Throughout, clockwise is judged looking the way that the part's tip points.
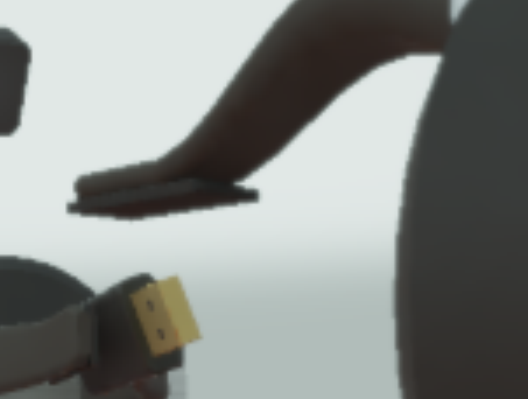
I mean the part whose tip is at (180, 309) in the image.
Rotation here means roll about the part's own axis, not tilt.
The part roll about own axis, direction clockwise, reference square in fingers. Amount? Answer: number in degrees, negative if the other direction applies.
20
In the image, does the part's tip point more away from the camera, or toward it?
toward
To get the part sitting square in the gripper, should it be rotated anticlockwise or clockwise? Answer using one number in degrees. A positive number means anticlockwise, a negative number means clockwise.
20
